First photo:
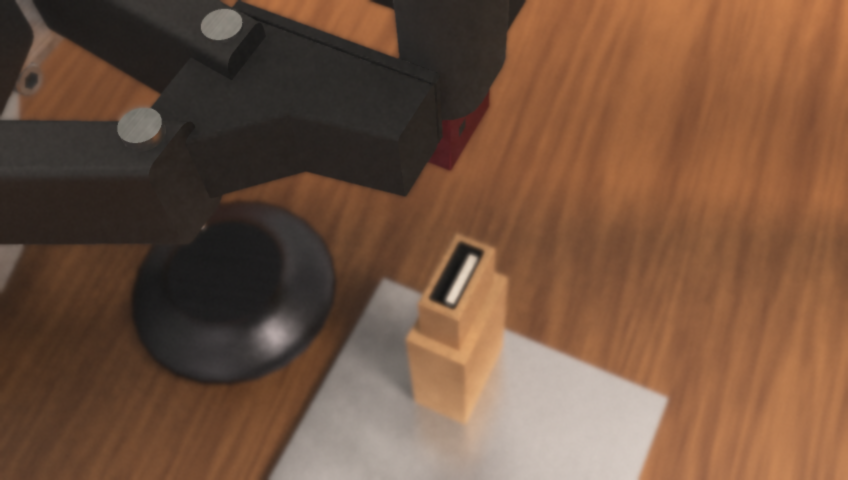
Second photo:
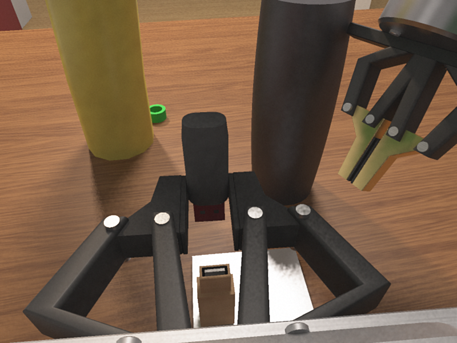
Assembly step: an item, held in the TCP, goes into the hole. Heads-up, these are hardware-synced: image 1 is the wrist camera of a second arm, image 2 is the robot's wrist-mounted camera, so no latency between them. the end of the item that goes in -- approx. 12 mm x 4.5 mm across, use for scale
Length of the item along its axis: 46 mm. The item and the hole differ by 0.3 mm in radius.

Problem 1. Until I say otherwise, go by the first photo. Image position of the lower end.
(456, 133)
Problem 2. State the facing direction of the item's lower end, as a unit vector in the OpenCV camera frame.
[0.03, 0.50, 0.86]
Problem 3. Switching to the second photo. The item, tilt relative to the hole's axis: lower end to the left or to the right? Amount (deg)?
0°
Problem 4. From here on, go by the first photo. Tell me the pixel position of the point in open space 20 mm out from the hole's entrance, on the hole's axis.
(455, 212)
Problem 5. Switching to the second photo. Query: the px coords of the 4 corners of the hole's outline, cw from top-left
(201, 267), (227, 265), (228, 274), (202, 276)
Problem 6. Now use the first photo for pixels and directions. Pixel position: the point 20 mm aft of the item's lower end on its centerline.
(453, 28)
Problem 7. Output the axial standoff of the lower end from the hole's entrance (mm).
38.9 mm
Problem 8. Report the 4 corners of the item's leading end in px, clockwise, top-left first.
(460, 95), (490, 106), (451, 173), (420, 160)
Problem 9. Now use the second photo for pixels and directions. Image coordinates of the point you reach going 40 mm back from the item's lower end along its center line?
(204, 135)
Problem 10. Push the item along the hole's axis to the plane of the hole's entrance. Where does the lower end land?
(213, 271)
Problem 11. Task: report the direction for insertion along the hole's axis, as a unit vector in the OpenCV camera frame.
[0.00, 0.76, 0.65]
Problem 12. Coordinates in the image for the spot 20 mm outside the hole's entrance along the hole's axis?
(213, 245)
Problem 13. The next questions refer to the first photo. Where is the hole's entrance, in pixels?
(456, 274)
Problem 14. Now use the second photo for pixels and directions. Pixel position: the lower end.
(209, 217)
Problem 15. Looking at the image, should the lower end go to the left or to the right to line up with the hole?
Right
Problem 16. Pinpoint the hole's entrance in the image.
(214, 270)
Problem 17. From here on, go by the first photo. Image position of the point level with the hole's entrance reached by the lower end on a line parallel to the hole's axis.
(458, 270)
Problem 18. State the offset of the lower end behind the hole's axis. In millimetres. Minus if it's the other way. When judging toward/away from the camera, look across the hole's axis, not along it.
+0.8
